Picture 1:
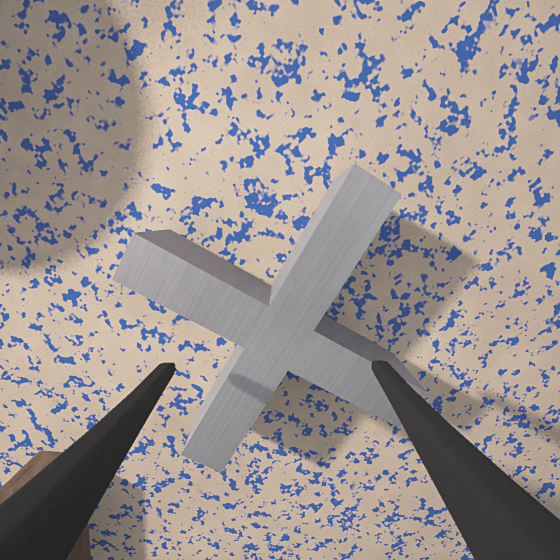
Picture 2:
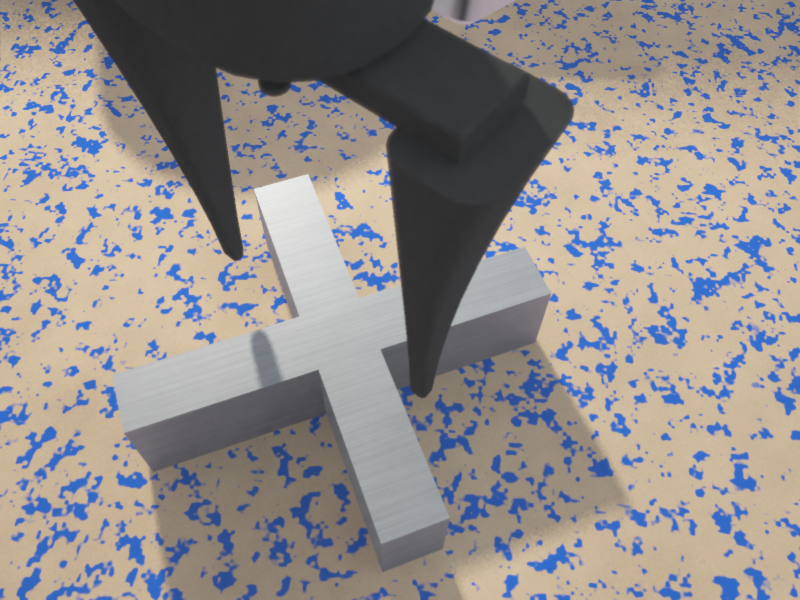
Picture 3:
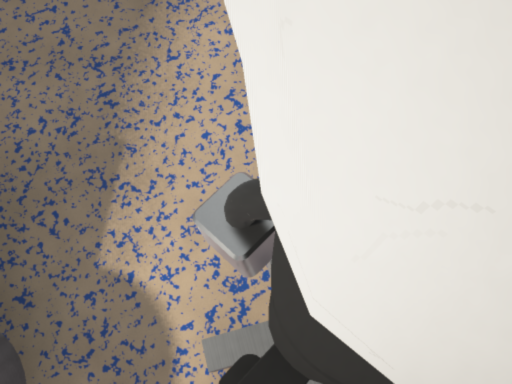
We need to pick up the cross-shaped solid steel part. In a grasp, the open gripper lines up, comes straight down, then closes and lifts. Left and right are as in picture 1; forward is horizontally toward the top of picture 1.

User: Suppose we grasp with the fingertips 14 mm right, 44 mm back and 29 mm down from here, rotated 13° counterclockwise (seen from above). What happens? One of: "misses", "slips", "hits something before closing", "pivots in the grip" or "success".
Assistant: hits something before closing
